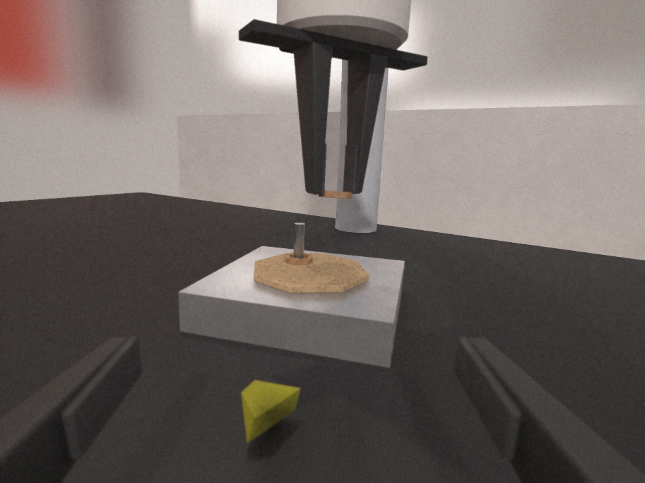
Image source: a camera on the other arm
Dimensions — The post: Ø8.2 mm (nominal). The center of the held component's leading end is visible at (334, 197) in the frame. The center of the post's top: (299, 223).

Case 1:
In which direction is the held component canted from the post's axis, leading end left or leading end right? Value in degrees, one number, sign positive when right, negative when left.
-1

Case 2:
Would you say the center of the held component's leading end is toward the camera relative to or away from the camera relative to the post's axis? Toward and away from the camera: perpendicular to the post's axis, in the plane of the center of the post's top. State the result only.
toward

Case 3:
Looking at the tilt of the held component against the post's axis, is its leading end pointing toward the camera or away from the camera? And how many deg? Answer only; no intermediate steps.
toward, 6°

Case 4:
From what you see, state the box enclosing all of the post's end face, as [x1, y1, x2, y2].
[294, 222, 304, 224]

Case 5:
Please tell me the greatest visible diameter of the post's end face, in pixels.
10 px

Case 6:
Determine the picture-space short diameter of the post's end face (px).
2 px

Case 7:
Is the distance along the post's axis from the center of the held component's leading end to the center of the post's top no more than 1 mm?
no

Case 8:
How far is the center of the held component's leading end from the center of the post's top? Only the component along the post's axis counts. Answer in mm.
25.1 mm

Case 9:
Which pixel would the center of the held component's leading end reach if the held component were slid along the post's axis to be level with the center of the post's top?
(333, 233)

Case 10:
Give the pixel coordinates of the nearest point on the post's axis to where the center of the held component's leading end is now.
(300, 191)
